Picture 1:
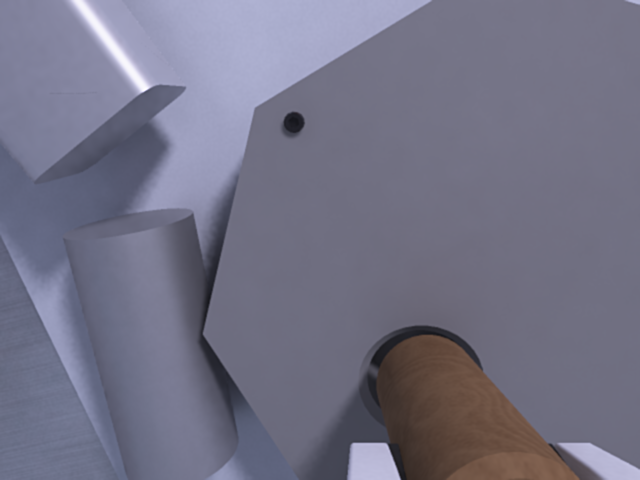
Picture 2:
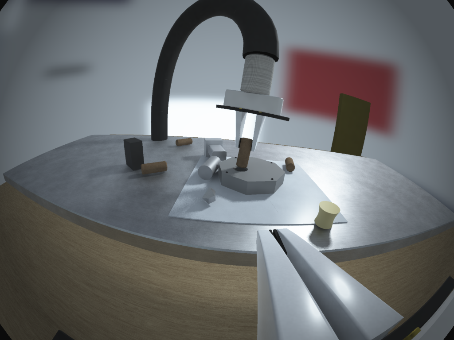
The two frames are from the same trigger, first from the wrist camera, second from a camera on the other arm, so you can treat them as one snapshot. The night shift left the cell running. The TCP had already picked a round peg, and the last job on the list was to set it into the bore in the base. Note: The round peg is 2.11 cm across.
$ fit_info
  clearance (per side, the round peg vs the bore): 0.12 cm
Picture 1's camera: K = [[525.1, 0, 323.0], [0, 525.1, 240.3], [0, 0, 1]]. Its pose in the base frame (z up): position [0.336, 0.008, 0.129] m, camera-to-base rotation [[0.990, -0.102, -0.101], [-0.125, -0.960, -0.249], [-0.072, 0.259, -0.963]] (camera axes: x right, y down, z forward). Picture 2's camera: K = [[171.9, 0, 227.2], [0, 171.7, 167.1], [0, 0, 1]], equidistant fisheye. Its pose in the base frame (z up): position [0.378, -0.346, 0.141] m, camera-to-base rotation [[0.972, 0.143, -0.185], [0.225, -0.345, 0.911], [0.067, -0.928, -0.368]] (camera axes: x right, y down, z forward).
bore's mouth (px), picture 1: [420, 382]
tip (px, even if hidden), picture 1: [424, 380]
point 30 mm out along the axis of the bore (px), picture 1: [440, 477]
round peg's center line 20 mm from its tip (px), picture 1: [446, 421]
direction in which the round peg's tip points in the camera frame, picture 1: [0.00, -0.09, 1.00]
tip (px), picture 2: [241, 166]
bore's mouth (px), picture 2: [240, 168]
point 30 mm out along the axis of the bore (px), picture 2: [242, 153]
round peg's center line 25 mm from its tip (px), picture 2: [244, 153]
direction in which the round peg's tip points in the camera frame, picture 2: [-0.19, 0.95, 0.23]
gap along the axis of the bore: 3.3 mm
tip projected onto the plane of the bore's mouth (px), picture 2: [241, 168]
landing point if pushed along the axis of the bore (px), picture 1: [423, 373]

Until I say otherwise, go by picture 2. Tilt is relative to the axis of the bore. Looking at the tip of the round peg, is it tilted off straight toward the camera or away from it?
Toward

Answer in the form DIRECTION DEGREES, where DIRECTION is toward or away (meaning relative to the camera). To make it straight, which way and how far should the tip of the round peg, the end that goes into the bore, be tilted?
away 9

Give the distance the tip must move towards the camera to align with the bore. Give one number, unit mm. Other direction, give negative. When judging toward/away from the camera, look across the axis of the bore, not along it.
2.2

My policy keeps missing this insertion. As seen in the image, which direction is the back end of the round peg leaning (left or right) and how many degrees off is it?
Right, 6 degrees

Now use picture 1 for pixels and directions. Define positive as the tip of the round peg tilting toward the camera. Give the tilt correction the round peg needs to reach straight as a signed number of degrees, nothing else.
9

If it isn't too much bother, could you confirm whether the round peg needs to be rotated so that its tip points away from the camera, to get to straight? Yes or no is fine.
No
